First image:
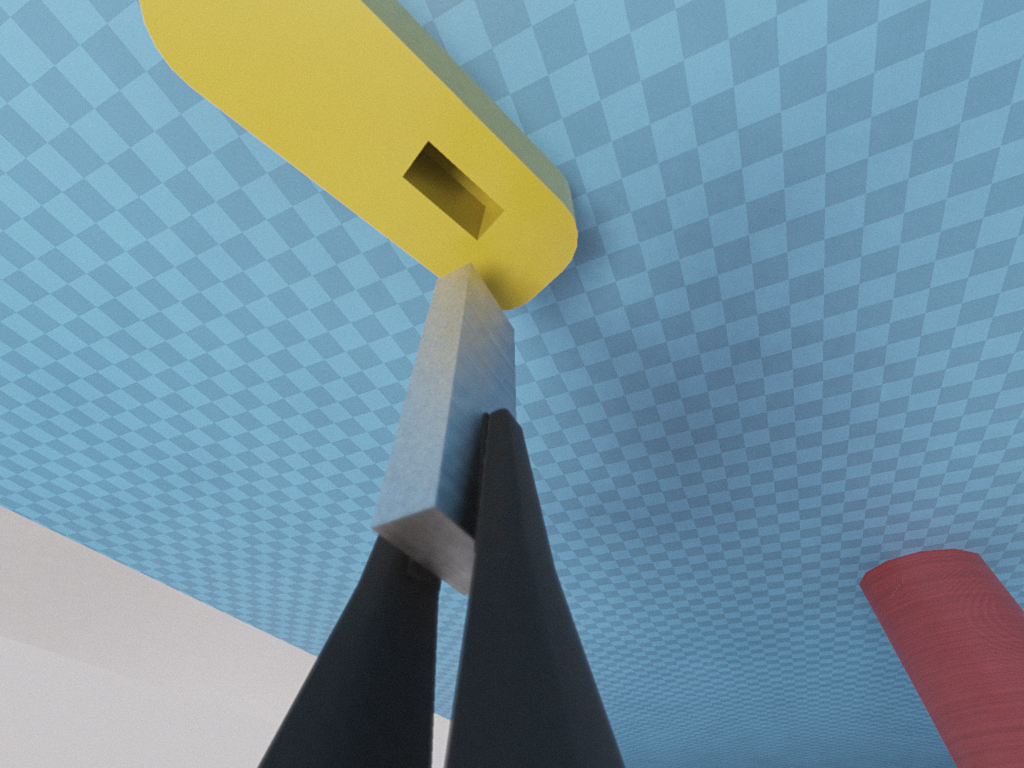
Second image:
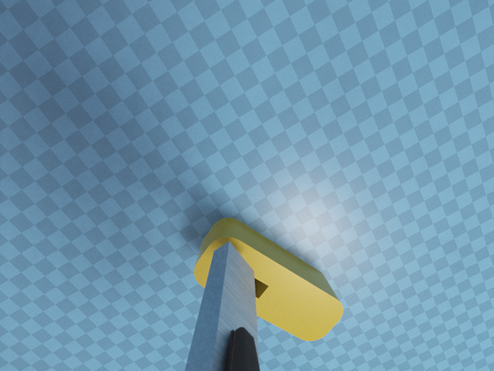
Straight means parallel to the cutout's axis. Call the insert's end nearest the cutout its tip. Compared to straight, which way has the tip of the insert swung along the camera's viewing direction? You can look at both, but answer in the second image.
Toward the camera

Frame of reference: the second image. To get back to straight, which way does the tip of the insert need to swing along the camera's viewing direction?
Away from the camera

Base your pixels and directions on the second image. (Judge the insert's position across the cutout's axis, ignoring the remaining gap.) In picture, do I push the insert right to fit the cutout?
Yes

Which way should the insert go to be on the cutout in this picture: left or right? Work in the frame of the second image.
right

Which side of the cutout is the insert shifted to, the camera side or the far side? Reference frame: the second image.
The camera side, 23 mm.

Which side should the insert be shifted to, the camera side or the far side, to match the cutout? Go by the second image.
The far side, 23 mm.

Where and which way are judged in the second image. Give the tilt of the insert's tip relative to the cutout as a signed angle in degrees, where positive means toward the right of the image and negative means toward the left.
+3°

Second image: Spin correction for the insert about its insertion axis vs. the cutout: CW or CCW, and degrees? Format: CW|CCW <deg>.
CCW 19

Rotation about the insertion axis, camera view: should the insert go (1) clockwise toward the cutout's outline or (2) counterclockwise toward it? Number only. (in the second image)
2
